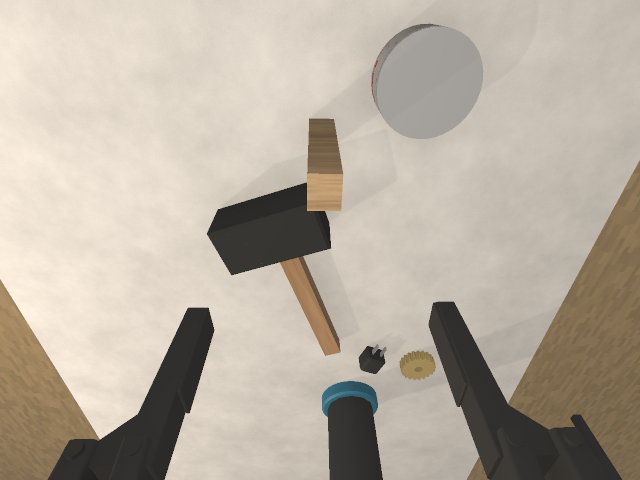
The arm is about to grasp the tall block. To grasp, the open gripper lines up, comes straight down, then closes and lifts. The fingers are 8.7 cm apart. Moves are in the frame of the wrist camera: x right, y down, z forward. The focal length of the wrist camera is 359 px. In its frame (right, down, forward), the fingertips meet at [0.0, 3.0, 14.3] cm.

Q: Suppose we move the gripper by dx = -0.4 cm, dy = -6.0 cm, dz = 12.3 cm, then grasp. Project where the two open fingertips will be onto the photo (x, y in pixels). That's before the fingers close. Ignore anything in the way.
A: [256, 201] and [374, 198]

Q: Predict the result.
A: It's held firmly, and lifts cleanly.
